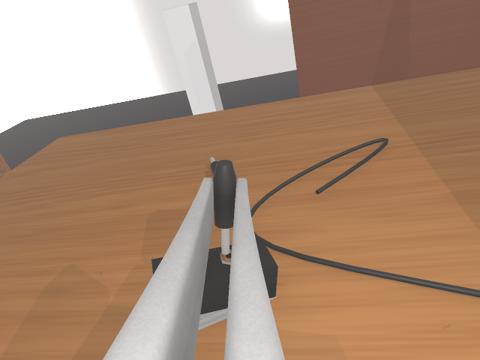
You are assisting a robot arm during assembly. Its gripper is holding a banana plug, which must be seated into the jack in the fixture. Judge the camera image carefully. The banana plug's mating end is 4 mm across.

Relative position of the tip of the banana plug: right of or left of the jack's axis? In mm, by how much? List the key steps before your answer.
Tip at (225,252), jack at (229,255)
Gap along the axis ≈ 1.9 mm
Pushed straight in, it lands at (225,256)
Its miss has a component of 4.3 px left
Scale that way ≈ 2.0 px/mm
Offset = 4.3 / 2.0 = 2.2 mm
Answer: 2.2 mm left
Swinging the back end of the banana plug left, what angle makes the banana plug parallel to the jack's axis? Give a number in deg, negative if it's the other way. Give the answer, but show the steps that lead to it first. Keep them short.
Tip at (225,252)
30 mm back along its center line: (225,200)
If it were straight, that would be at (225,200)
The difference has a component of 0.0 px right
At about 2.19 px/mm, that's 0.0 / 2.19 = 0.0 mm
Its back end leans asin(0.0 / 30) = 0° that way
Answer: 0
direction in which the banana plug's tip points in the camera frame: [-0.02, 0.90, 0.44]
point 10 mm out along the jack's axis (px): (229,239)
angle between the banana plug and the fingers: 90°
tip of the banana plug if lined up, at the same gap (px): (229,252)
